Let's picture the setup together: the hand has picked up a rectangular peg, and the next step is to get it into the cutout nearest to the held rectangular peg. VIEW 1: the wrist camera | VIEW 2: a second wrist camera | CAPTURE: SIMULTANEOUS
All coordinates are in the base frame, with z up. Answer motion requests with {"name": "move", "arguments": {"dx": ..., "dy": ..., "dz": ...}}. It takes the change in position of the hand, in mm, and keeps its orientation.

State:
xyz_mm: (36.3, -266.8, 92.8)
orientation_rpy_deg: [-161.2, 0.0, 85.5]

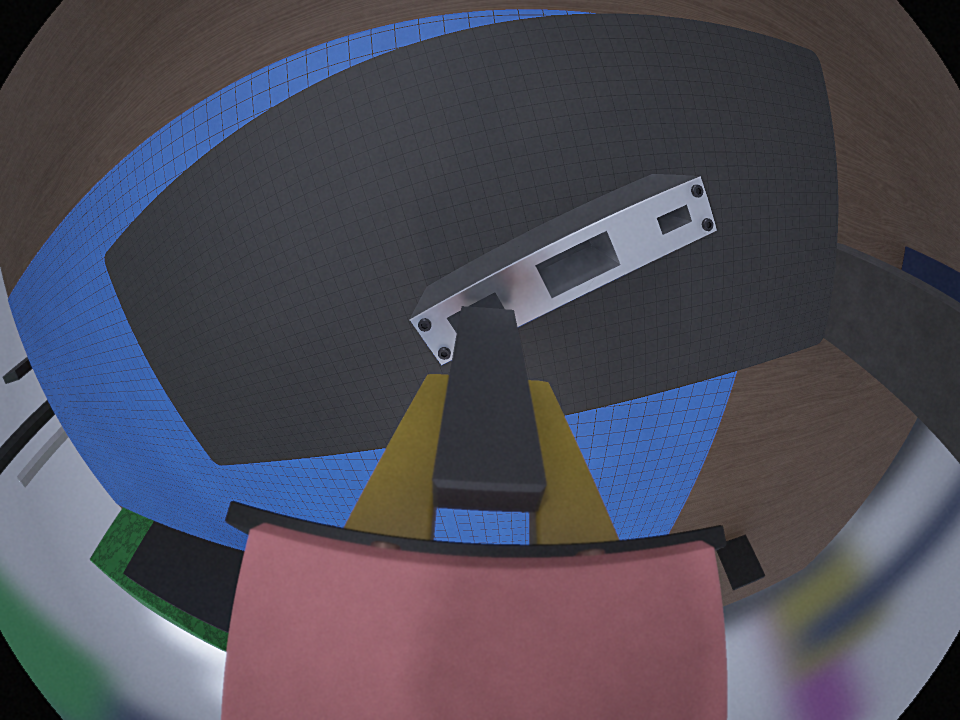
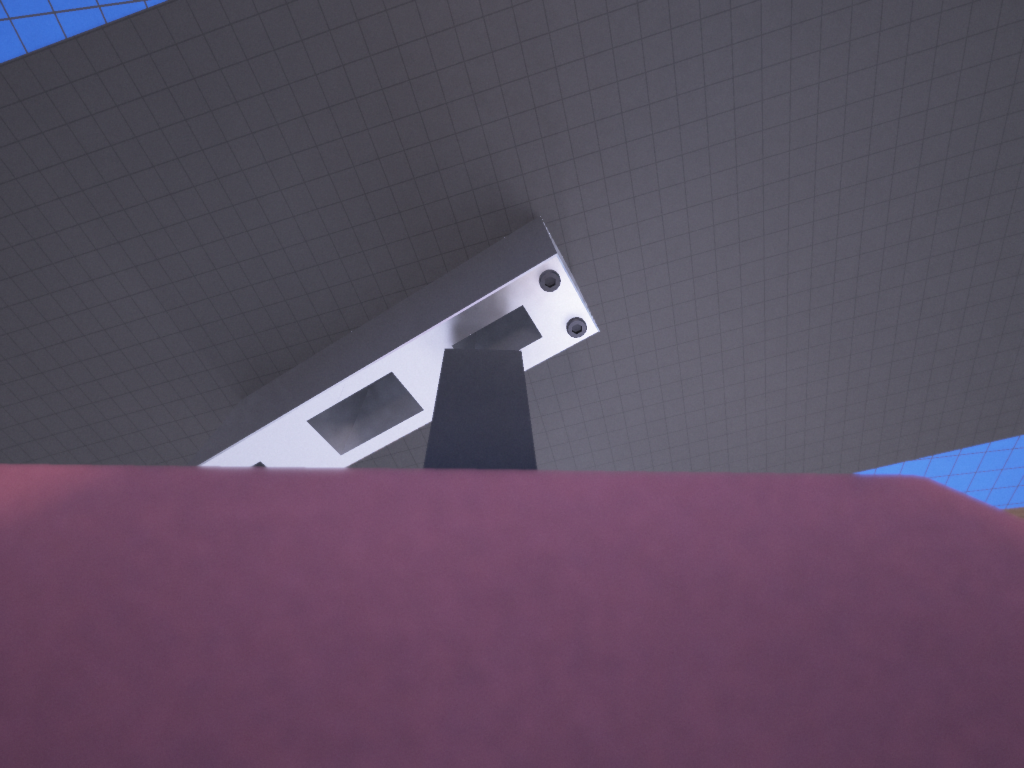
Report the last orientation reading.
[-161.2, 0.0, 85.5]
